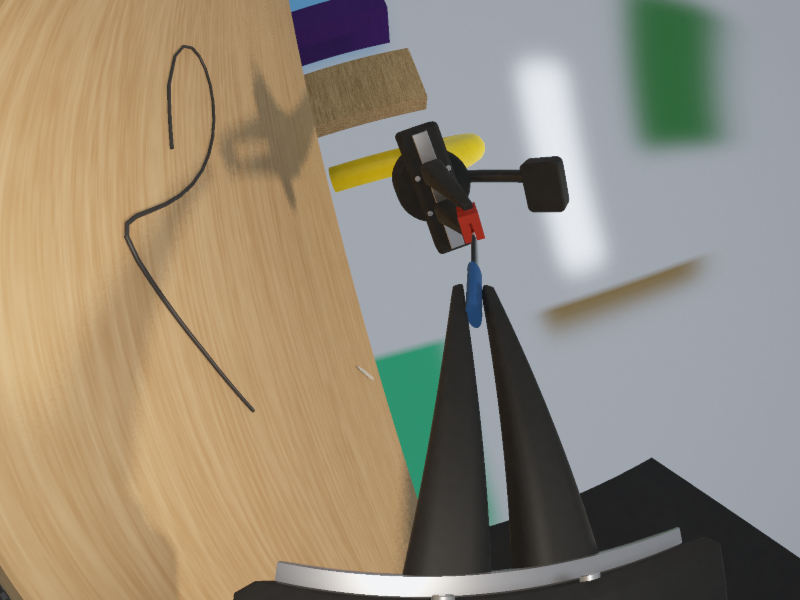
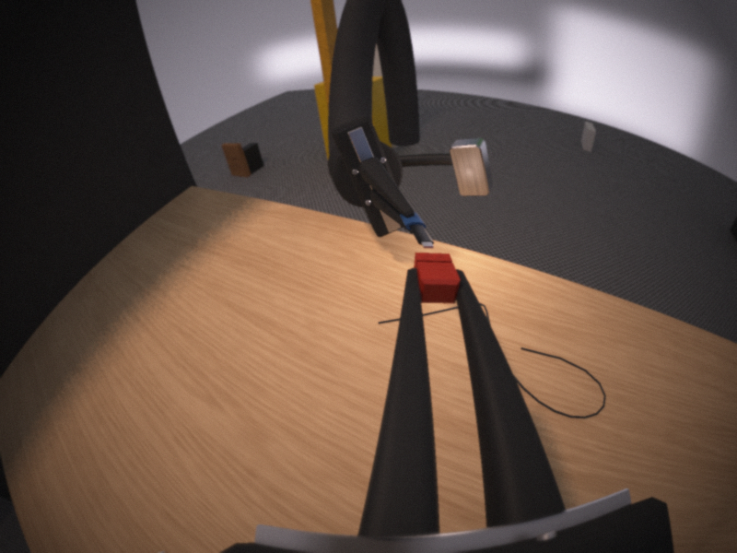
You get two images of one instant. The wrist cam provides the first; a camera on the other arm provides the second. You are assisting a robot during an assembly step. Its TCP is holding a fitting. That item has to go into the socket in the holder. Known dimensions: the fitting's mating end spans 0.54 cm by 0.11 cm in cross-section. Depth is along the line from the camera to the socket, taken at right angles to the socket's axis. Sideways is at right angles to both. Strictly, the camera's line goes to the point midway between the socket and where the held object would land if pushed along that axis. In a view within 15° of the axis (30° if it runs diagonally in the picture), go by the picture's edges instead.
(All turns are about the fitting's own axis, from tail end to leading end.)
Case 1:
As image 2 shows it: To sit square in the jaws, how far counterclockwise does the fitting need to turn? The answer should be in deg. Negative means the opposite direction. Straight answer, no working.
22
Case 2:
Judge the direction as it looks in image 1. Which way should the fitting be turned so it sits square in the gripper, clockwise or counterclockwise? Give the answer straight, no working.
clockwise
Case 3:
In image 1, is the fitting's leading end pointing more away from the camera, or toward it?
away
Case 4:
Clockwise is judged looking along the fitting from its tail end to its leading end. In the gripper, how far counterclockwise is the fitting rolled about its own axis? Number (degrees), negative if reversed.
22
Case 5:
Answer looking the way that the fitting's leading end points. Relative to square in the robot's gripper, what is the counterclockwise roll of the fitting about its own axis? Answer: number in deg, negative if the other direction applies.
22
